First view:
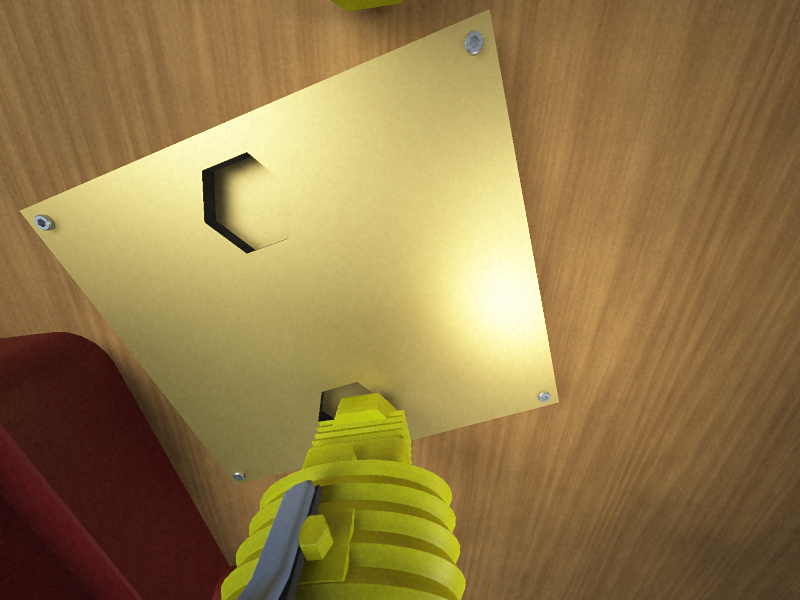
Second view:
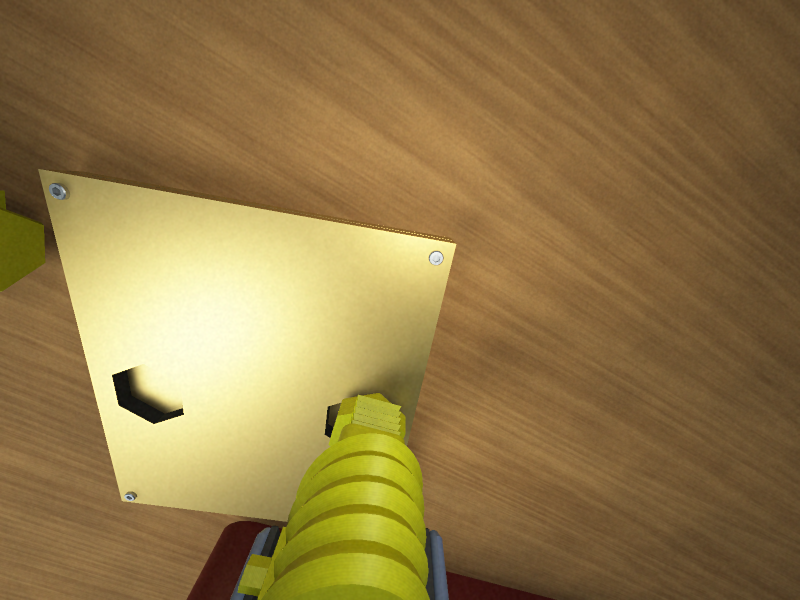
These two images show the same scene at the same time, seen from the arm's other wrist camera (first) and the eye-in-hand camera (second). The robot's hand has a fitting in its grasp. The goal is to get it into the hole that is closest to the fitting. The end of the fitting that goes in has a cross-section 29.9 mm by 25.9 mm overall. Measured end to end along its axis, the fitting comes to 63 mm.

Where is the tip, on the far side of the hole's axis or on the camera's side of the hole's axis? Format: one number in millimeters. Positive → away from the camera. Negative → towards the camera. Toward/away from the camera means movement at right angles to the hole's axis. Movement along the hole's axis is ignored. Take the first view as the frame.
1.3
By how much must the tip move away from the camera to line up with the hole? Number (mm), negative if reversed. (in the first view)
-1.3
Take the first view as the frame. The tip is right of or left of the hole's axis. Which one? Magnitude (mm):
6.8 mm right
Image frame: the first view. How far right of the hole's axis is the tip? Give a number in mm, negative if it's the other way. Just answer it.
6.8
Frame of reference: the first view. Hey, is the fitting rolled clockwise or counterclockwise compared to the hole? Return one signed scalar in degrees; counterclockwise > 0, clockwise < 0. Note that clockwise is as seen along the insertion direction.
-8
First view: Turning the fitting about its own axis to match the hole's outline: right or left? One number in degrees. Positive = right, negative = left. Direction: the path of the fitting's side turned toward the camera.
-8
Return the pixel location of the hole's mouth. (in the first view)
(351, 411)
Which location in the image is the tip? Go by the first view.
(367, 419)
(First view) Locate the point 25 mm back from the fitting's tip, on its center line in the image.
(358, 477)
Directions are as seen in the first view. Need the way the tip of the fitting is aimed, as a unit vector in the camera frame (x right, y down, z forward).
[0.01, -0.37, 0.93]
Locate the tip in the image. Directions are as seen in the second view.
(369, 419)
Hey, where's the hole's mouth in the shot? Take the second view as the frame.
(357, 425)
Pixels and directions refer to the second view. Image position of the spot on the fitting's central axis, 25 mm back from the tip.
(360, 477)
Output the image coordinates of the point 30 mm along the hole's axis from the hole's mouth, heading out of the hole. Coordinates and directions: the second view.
(343, 497)
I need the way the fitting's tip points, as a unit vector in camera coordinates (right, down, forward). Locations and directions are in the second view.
[0.01, -0.37, 0.93]
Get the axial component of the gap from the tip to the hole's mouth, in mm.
1.3
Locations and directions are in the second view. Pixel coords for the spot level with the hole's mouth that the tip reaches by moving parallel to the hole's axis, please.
(369, 417)
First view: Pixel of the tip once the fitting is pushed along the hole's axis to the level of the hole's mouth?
(368, 416)
